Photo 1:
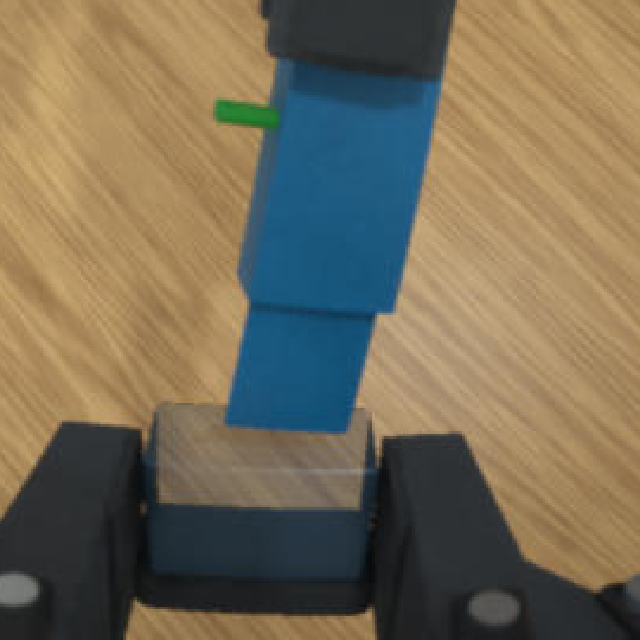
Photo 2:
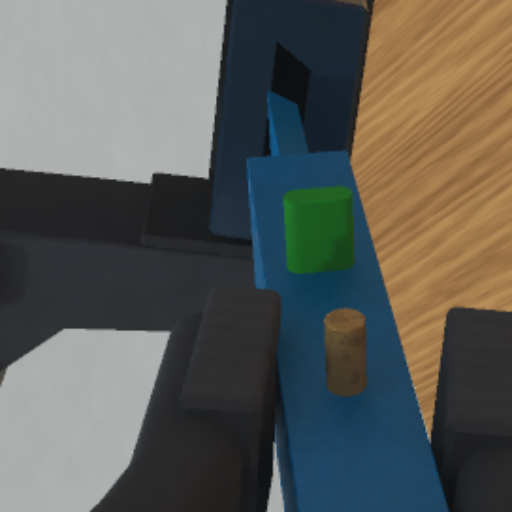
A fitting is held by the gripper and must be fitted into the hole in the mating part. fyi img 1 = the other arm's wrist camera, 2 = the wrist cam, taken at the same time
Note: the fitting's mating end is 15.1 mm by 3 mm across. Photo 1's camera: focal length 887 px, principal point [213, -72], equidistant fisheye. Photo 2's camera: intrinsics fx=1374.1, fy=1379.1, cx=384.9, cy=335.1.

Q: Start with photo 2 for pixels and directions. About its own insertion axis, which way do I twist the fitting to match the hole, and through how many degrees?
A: Clockwise, through 10 degrees.
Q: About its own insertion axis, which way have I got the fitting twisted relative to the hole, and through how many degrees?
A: Counterclockwise, through 10 degrees.
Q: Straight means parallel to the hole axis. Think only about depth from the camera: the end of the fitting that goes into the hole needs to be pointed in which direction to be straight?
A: Away from the camera
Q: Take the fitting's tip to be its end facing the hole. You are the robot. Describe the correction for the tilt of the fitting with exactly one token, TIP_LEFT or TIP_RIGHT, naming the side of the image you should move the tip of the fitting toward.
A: TIP_RIGHT
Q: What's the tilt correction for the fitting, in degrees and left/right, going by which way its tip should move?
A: 8° right
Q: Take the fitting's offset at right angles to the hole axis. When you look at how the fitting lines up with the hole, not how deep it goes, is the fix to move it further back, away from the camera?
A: No
